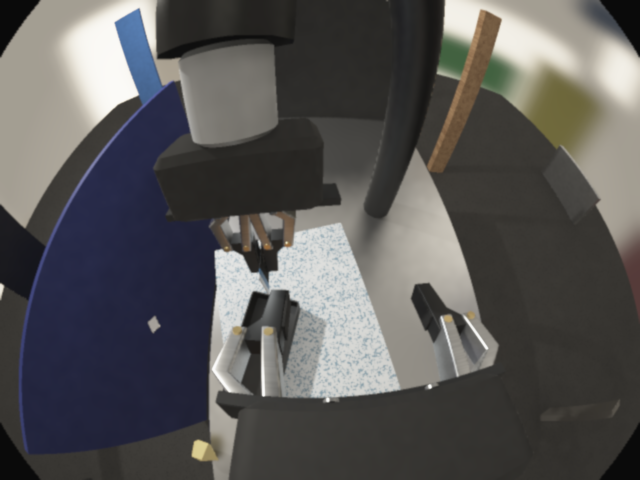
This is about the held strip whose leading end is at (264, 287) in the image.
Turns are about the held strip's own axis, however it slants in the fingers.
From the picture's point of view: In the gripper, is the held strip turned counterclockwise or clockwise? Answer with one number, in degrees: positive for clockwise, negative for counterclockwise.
-9
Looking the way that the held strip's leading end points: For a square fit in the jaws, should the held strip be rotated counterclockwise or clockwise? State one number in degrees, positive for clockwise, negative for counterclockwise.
-9
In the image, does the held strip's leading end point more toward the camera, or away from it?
Toward
